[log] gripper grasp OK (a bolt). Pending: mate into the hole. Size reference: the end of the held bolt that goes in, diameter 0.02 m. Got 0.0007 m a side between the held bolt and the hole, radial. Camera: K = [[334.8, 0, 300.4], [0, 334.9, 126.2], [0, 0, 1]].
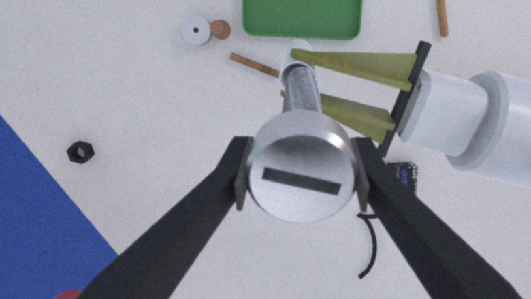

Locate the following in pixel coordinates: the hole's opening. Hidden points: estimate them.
[297, 79]
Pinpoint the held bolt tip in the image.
[302, 81]
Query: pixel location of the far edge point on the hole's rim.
[296, 94]
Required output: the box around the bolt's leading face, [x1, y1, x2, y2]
[287, 67, 316, 95]
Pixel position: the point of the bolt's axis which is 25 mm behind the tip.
[301, 94]
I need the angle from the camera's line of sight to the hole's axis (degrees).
16
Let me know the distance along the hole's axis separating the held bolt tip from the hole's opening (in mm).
9.6
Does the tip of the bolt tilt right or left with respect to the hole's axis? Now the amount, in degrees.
0 degrees
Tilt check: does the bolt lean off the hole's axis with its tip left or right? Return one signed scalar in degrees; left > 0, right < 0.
0
